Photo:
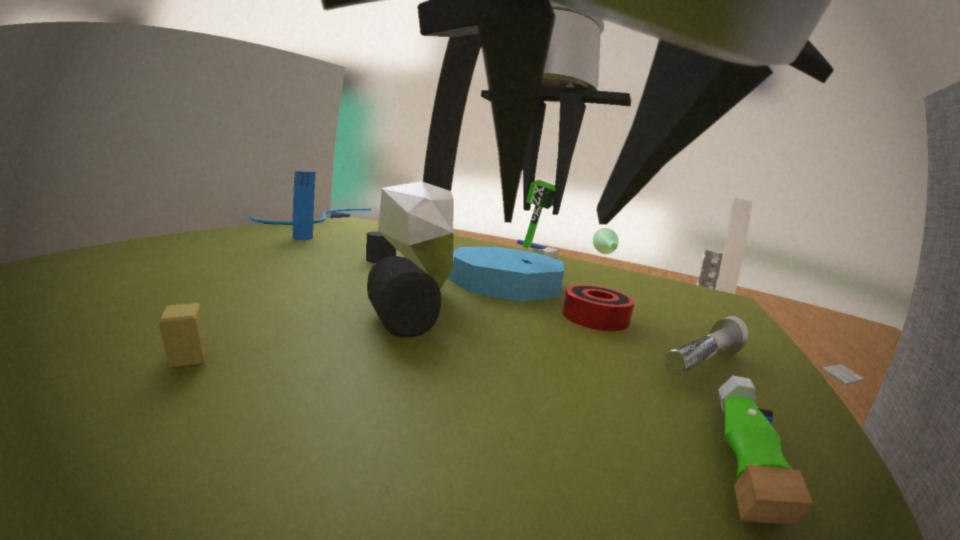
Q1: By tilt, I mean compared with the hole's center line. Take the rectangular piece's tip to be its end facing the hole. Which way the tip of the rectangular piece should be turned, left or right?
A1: It should be turned to the right.
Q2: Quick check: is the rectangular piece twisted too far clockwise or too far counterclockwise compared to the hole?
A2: clockwise
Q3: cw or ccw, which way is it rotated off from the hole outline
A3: cw
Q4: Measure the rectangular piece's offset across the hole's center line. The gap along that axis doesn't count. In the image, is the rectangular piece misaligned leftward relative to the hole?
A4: Yes
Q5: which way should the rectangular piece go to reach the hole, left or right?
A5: right
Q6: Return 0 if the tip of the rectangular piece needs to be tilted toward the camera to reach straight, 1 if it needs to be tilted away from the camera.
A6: 0
